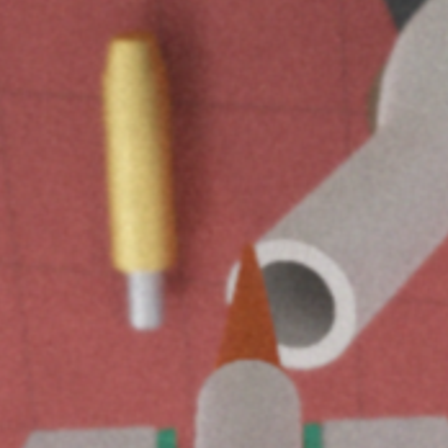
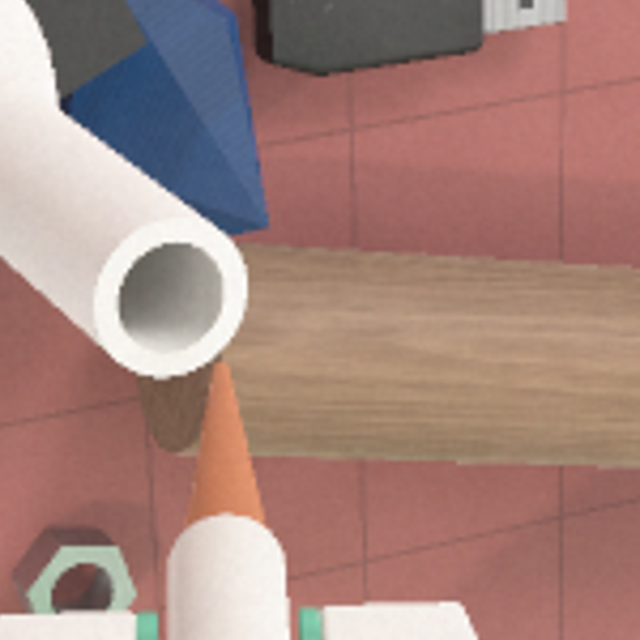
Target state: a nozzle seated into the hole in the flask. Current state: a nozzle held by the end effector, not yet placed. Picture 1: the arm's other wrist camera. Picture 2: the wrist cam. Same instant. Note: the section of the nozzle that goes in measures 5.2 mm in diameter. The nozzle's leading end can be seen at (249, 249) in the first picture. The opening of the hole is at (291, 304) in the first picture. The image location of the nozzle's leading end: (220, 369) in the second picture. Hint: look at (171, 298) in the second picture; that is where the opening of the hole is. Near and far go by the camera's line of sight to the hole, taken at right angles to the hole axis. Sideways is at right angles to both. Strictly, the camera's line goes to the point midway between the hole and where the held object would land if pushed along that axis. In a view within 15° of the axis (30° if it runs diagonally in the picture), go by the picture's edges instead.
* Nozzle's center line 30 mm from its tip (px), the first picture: (248, 412)
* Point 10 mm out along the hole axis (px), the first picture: (240, 355)
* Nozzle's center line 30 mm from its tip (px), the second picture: (226, 574)
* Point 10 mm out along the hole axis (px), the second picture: (233, 349)
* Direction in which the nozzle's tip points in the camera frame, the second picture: [-0.02, -0.49, 0.87]
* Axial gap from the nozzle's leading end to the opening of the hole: 1.5 mm
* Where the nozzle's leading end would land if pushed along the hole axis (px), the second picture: (211, 362)
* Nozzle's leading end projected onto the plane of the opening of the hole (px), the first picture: (256, 242)
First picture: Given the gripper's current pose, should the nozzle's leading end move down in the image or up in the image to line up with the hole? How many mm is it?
Down, 5.1 mm
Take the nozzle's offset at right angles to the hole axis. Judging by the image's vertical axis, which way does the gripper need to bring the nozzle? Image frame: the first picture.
Down
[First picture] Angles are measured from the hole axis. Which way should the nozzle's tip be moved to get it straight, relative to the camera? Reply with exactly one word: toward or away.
toward
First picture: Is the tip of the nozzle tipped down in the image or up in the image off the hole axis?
Up
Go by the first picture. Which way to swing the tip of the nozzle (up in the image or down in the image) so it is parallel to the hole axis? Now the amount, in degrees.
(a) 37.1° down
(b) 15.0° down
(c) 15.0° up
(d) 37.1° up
b
